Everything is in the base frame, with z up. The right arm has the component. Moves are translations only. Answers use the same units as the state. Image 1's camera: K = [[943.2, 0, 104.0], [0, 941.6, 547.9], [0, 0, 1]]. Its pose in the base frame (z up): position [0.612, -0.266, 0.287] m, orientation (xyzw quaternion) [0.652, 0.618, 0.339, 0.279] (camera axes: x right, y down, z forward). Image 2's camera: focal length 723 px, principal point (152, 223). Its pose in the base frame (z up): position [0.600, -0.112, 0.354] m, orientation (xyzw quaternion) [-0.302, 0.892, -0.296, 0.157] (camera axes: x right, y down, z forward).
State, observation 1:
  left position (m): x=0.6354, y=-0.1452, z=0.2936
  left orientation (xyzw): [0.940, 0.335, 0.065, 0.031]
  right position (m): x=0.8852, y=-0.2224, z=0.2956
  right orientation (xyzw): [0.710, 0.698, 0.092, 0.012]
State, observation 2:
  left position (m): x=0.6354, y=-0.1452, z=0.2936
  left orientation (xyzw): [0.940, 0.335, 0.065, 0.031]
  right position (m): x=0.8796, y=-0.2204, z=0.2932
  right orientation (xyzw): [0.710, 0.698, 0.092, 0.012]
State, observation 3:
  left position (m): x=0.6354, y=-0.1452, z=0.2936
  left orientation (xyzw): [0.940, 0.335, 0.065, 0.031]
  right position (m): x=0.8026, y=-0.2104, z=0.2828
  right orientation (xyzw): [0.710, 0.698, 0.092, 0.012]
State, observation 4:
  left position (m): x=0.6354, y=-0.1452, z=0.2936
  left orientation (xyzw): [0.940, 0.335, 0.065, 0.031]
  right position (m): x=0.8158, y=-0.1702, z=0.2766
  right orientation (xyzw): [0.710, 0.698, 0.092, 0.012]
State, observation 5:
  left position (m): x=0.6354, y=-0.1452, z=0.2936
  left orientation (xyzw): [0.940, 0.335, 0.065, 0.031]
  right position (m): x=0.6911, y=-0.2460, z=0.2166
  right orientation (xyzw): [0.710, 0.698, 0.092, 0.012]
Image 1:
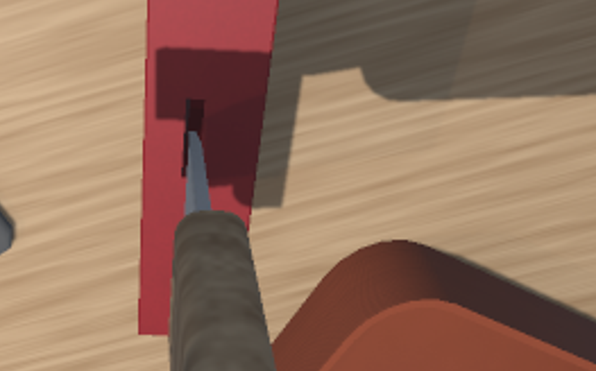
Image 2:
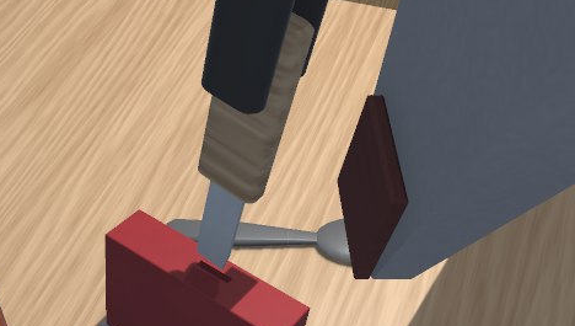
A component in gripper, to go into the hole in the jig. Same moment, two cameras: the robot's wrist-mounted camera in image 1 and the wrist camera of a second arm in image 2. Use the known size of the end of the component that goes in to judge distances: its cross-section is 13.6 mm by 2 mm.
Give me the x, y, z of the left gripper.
x=0.6354, y=-0.1452, z=0.2936
